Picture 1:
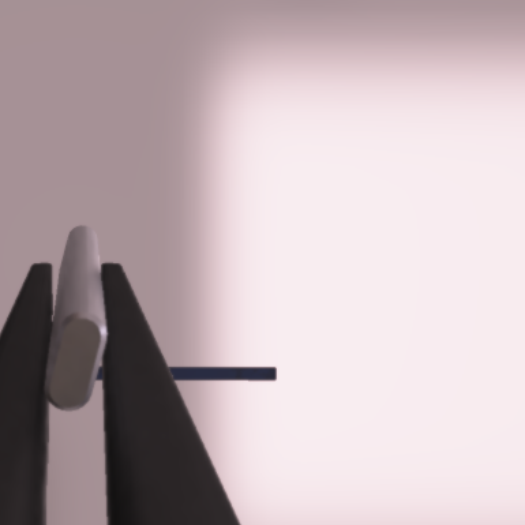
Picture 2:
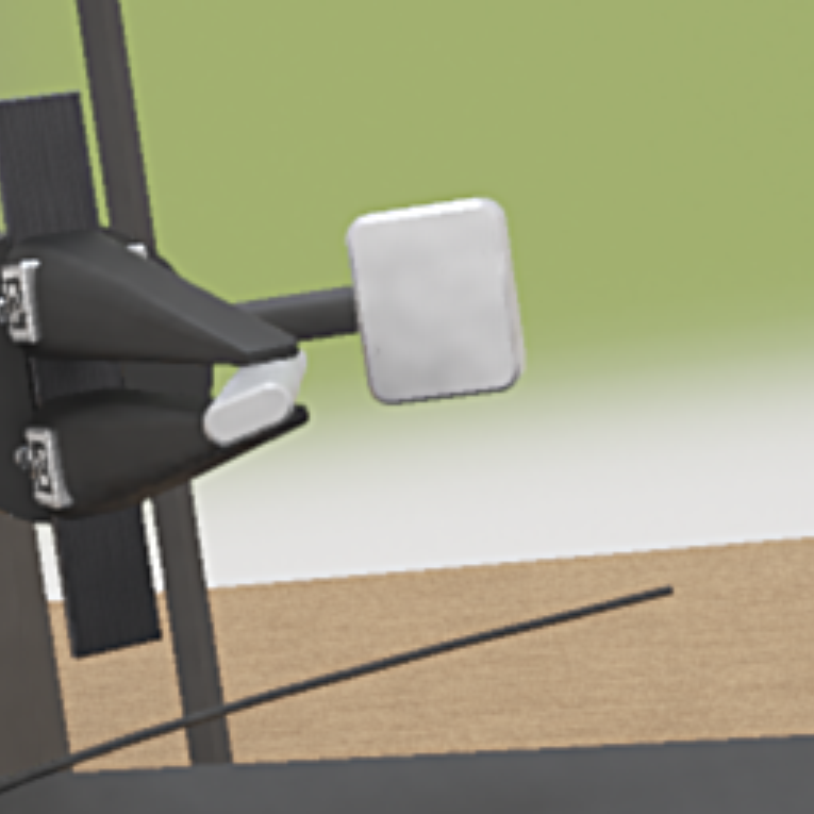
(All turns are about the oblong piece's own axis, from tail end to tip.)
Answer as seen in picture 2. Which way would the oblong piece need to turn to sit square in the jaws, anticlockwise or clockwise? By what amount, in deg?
clockwise, 14°
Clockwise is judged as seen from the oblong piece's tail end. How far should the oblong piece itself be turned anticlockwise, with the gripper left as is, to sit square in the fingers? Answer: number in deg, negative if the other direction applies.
14
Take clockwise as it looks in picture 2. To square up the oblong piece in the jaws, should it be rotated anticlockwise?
no
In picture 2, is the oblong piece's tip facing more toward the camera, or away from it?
toward
